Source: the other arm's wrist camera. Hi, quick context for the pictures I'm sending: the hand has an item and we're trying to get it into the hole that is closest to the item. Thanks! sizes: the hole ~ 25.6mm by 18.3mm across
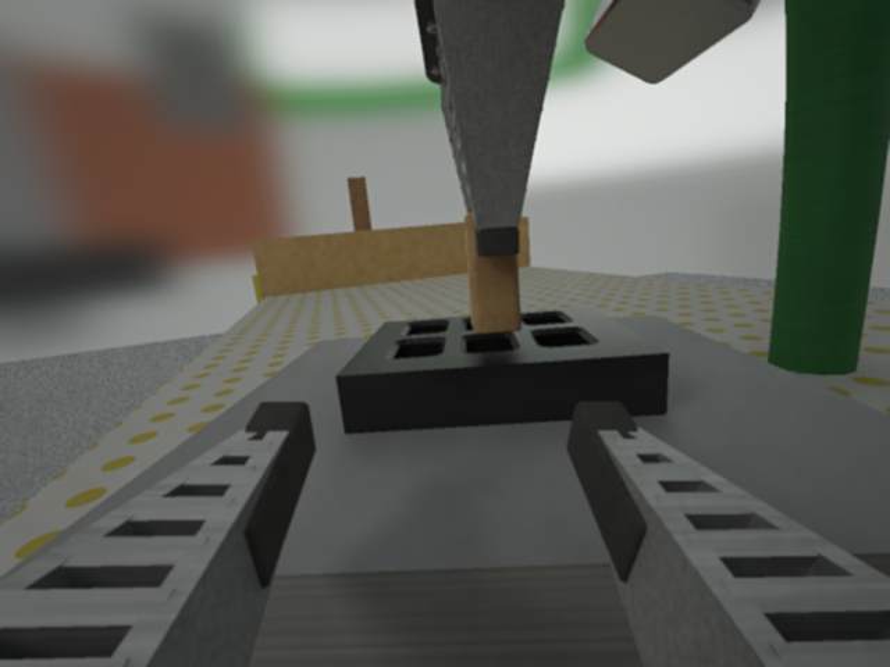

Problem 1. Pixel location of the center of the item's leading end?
(495, 326)
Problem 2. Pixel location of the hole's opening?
(488, 341)
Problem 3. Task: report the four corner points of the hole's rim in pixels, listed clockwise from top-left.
(465, 335), (508, 332), (516, 348), (465, 352)
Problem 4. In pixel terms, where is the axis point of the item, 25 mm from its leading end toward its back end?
(490, 261)
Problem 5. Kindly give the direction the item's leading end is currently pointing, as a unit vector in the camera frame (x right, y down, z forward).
[0.09, 0.98, 0.20]
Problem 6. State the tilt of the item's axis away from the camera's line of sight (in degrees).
79 degrees
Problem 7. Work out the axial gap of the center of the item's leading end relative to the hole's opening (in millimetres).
6.0 mm
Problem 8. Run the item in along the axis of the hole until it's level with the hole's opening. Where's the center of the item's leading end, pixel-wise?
(496, 341)
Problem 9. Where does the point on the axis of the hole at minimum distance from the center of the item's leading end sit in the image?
(487, 326)
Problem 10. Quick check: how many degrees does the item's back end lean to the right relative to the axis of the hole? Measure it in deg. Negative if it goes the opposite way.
0
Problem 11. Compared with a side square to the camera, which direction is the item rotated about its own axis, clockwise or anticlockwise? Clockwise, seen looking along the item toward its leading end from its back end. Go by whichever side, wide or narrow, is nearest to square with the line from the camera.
Anticlockwise
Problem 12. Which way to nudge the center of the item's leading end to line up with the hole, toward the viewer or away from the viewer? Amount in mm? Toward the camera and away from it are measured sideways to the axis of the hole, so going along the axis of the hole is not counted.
Away, 1.0 mm
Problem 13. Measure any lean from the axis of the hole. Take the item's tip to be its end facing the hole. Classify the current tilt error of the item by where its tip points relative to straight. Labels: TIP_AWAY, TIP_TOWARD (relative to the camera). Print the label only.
TIP_TOWARD
